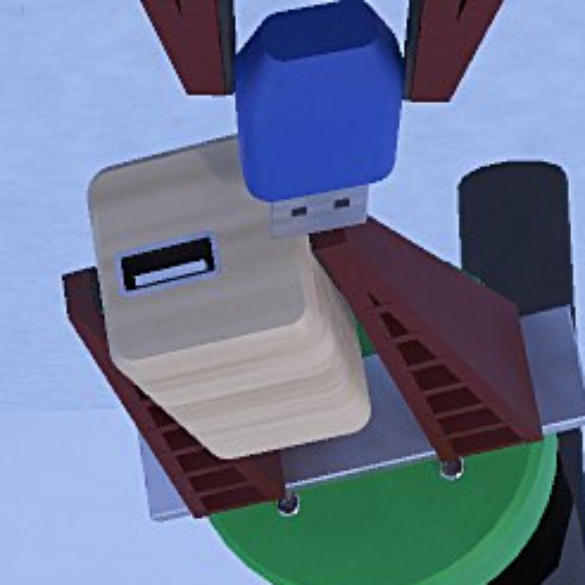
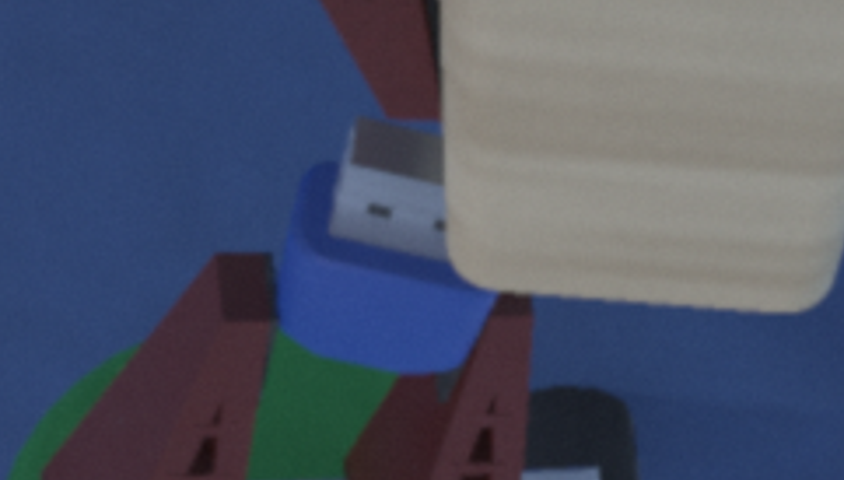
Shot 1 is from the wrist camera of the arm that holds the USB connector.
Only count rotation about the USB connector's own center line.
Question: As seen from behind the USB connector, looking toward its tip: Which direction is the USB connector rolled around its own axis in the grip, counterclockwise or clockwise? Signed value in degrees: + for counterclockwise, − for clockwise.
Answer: 14.5

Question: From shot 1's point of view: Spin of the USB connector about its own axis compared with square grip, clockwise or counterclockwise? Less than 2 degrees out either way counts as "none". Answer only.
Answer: Counterclockwise

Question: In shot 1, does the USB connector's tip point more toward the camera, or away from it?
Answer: Away

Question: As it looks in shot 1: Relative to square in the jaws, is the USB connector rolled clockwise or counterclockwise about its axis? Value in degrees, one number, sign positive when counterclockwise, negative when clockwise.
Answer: 14.5

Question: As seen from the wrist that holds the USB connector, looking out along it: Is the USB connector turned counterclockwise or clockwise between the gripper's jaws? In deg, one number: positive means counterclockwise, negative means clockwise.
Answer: 14.5
